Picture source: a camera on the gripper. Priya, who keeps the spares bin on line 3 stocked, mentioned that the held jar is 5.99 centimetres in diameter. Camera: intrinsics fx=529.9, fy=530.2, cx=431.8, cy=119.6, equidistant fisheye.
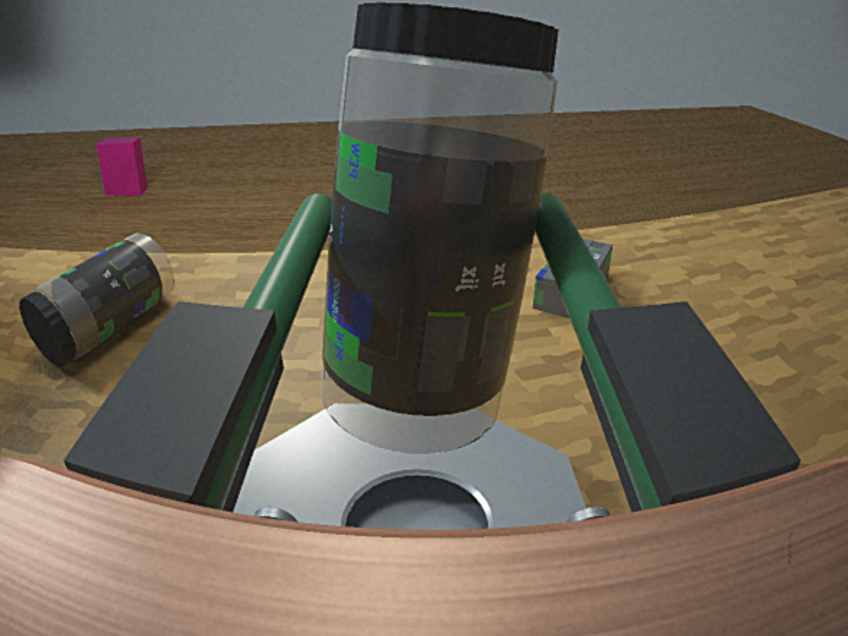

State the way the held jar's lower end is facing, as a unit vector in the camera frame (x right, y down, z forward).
[-0.12, 0.99, 0.11]
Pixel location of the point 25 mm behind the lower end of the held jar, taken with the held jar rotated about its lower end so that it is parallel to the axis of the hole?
(408, 343)
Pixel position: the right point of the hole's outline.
(488, 519)
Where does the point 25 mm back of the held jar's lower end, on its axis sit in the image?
(417, 338)
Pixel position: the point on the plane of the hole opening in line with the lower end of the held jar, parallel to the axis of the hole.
(415, 536)
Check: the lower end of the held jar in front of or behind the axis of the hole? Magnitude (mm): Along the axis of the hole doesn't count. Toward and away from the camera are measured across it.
8 mm in front
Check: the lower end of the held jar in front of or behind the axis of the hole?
in front
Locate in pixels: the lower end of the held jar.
(409, 399)
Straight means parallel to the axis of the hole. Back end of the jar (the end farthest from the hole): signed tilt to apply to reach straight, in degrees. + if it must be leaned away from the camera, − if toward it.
-7.1°
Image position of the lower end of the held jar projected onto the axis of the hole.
(412, 385)
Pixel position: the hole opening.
(416, 523)
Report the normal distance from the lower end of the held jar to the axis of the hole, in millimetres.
8
